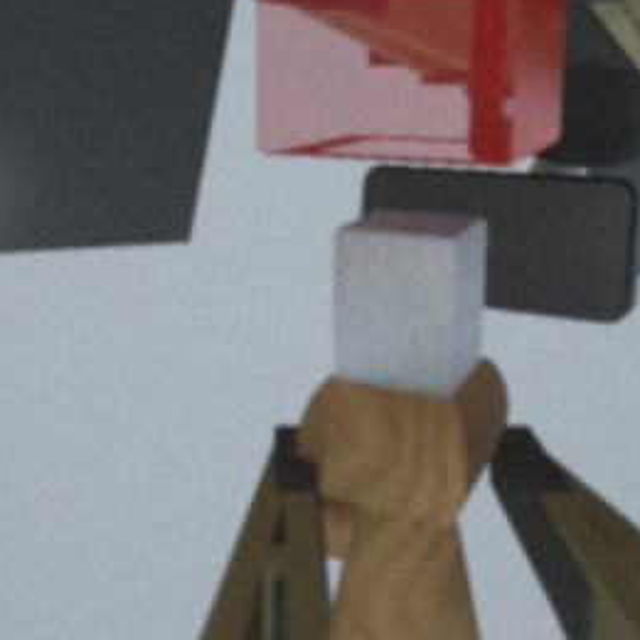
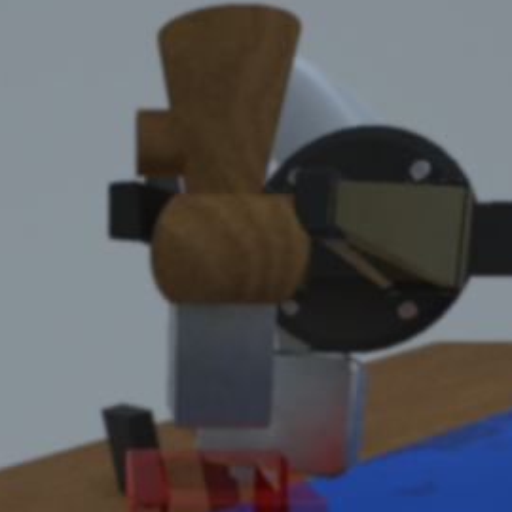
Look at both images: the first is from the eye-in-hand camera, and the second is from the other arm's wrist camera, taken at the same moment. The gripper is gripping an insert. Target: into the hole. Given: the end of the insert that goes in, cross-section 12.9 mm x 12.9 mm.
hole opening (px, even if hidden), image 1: (416, 148)
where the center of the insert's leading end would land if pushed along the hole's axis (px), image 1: (414, 148)
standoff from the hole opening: 8.1 mm
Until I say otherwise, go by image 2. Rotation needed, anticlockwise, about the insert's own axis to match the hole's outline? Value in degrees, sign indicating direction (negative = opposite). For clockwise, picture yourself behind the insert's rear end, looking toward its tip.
0.0
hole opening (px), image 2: (215, 471)
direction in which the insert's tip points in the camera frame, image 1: [0.00, -0.99, -0.17]
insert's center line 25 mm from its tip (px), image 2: (221, 238)
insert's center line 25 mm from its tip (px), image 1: (407, 439)
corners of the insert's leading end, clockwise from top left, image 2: (169, 409), (249, 409), (267, 428), (176, 428)
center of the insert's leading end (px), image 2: (215, 418)
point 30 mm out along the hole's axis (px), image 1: (409, 414)
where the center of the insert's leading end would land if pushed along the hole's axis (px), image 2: (213, 472)
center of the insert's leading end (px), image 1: (412, 222)
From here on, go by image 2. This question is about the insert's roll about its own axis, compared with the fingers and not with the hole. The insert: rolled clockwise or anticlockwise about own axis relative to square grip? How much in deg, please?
26.8 degrees anticlockwise
